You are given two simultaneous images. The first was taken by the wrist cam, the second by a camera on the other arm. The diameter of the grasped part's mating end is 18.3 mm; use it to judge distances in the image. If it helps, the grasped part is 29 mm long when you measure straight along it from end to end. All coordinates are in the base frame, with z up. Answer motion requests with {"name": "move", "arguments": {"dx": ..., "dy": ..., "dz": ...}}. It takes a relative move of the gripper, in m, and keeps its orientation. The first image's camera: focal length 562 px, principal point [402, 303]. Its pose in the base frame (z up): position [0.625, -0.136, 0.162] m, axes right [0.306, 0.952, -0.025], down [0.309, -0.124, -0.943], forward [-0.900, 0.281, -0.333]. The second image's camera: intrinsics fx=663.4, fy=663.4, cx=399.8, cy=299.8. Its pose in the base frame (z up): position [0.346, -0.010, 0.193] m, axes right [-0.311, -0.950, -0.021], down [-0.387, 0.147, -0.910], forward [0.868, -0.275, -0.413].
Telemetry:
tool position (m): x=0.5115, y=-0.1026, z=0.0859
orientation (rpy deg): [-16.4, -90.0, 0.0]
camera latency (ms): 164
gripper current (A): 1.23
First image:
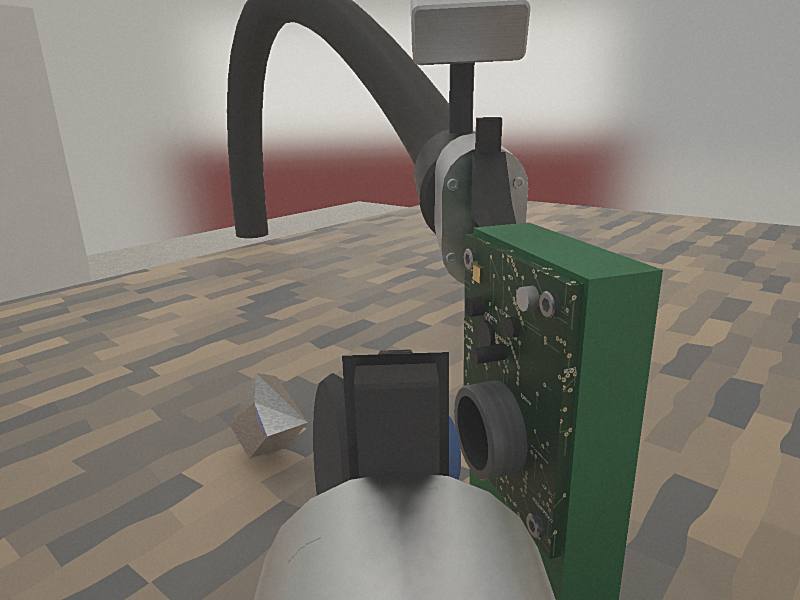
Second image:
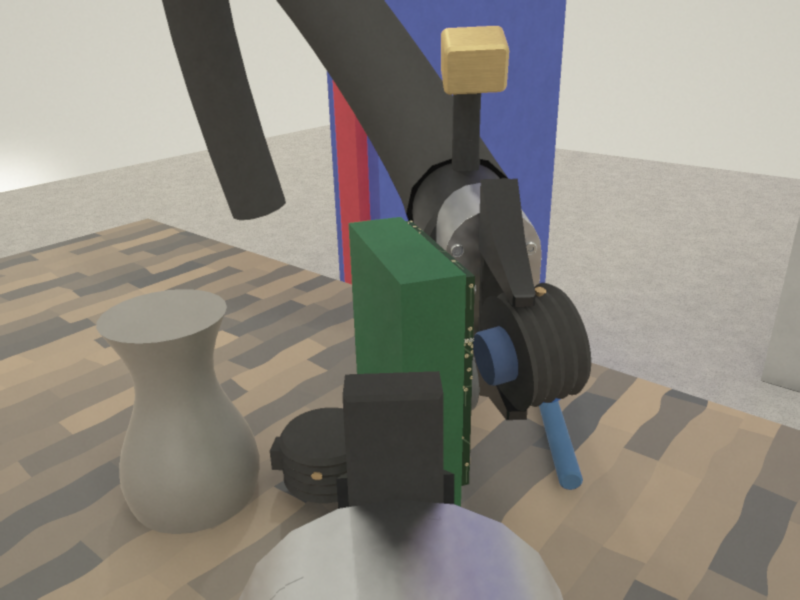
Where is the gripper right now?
x=0.5115, y=-0.1026, z=0.0859
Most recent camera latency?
164 ms
